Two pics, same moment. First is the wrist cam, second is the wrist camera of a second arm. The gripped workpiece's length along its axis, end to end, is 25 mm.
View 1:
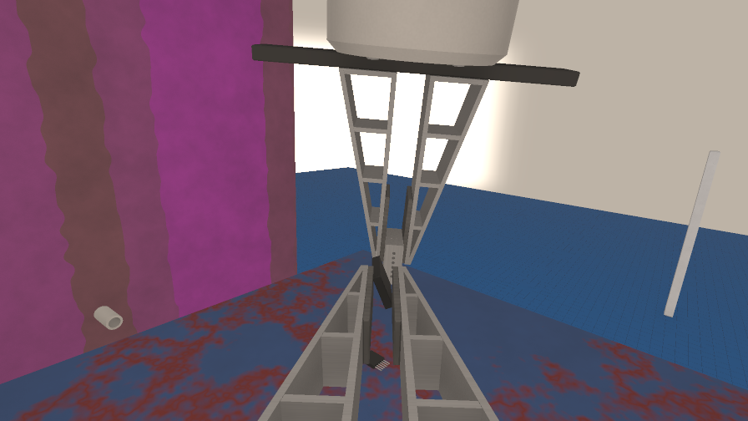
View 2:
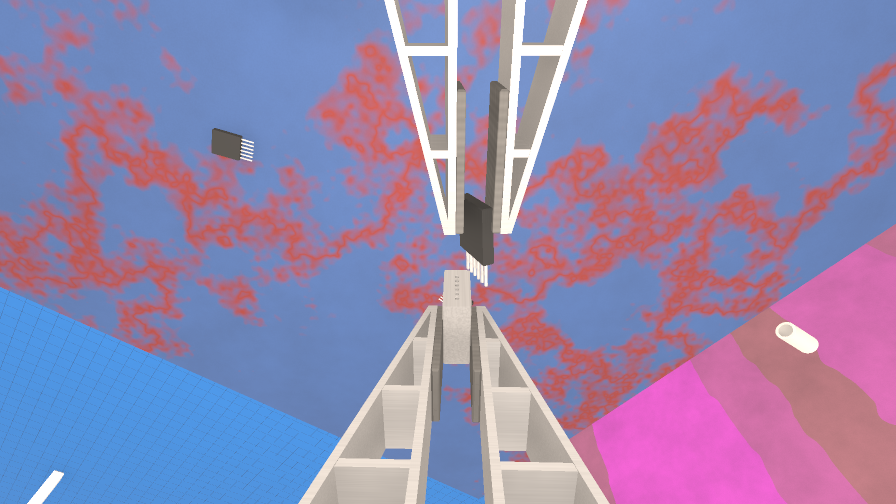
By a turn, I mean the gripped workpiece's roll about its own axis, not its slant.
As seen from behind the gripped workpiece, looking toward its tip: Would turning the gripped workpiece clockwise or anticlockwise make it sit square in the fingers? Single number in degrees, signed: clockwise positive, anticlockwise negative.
+20
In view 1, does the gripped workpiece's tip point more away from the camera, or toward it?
away
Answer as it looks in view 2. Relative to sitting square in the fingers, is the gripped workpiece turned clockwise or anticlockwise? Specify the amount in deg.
20° anticlockwise
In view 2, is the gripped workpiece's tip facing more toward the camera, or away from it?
away
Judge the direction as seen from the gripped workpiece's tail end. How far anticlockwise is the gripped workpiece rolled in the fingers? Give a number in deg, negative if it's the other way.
+20
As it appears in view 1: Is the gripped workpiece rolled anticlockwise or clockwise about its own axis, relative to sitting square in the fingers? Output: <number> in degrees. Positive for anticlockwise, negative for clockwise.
+20
